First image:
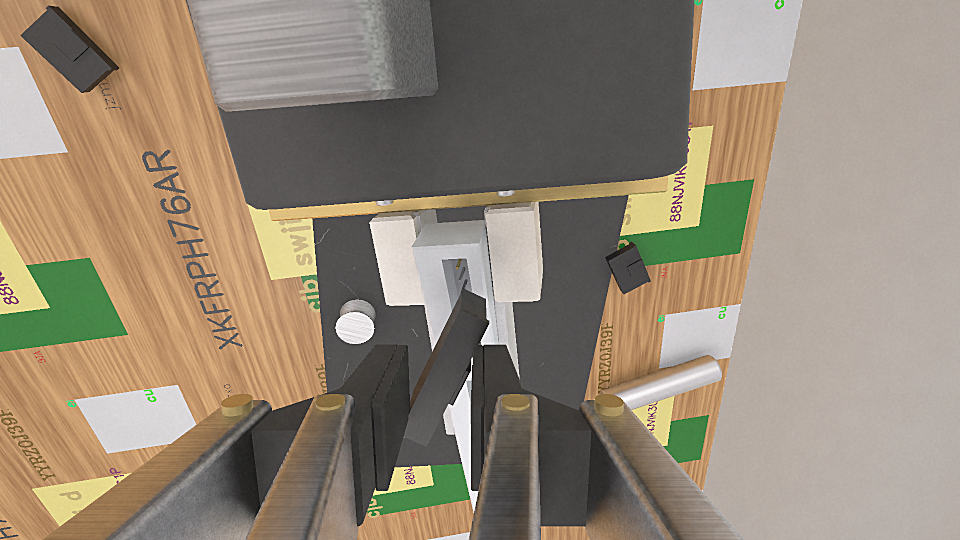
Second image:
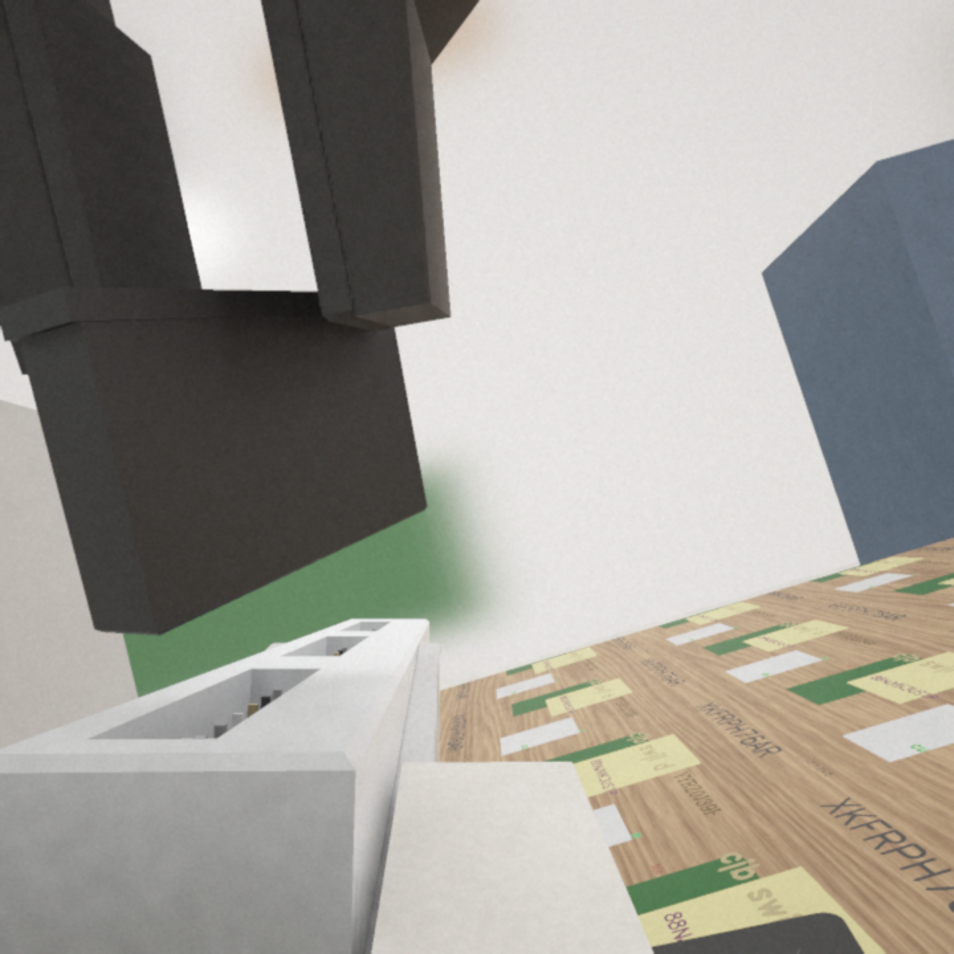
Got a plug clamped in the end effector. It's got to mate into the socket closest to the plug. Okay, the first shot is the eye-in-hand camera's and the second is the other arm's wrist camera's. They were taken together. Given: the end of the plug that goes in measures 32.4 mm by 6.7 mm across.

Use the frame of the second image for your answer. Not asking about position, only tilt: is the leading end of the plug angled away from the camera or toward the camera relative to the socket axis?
away
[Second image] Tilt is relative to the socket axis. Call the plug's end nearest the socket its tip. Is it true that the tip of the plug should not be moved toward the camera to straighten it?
No
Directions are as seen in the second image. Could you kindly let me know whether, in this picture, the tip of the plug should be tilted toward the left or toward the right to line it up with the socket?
The tip should be tilted toward the left.
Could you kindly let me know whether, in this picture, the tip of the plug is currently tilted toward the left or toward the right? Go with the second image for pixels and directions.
The tip is tilted toward the right.
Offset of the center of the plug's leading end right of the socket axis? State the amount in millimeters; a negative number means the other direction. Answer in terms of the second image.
3.9
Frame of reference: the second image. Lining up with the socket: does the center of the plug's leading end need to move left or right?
left
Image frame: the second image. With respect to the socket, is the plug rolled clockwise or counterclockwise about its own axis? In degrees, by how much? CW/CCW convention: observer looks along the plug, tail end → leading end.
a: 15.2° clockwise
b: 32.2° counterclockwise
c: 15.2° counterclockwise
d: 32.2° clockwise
d
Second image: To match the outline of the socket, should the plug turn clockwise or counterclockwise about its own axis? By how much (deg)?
counterclockwise, 32.2°
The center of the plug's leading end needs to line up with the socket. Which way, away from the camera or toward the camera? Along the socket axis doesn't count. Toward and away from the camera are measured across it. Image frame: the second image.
toward
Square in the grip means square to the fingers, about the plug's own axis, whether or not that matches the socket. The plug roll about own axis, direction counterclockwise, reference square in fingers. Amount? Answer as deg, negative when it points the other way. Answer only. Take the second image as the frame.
-25.7
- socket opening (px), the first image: (463, 308)
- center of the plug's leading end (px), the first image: (449, 344)
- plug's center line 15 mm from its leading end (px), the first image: (445, 367)
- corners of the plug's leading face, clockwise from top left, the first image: (463, 288), (485, 298), (435, 398), (414, 388)
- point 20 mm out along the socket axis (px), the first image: (449, 354)
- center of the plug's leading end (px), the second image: (295, 559)
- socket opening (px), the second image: (239, 693)
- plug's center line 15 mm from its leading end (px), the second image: (258, 385)
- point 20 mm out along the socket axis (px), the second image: (252, 437)
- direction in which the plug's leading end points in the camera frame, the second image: [0.16, 0.97, 0.15]
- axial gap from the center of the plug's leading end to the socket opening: 10.4 mm
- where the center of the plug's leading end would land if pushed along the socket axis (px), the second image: (290, 684)
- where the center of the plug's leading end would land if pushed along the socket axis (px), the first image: (456, 321)
